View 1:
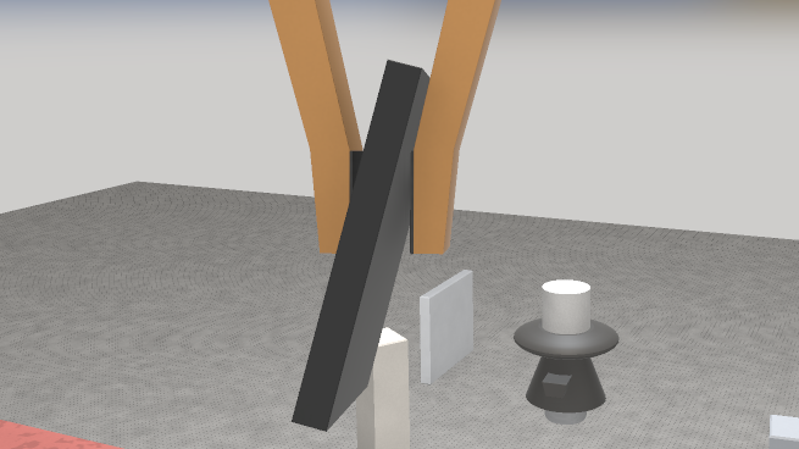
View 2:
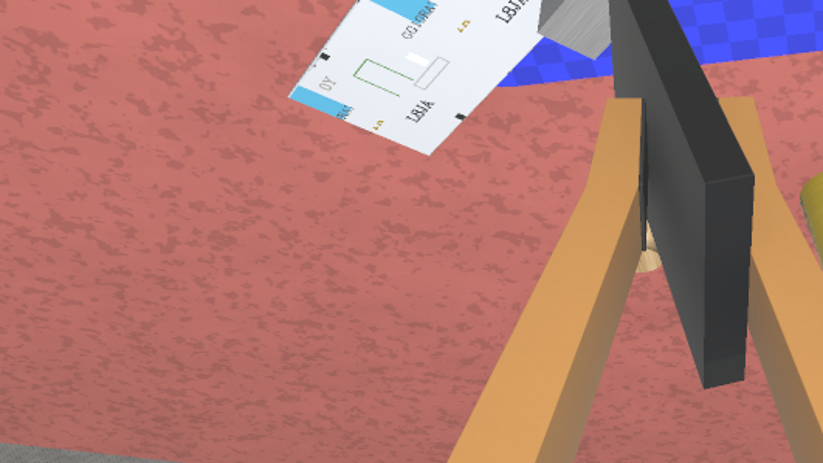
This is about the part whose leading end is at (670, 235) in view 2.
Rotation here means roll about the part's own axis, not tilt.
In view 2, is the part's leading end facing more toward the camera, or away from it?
away
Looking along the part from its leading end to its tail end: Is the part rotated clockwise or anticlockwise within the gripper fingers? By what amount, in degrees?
clockwise, 14.3°
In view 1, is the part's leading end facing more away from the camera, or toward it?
toward
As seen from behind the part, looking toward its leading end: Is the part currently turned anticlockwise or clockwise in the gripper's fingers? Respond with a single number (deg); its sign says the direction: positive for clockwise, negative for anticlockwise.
-14.3
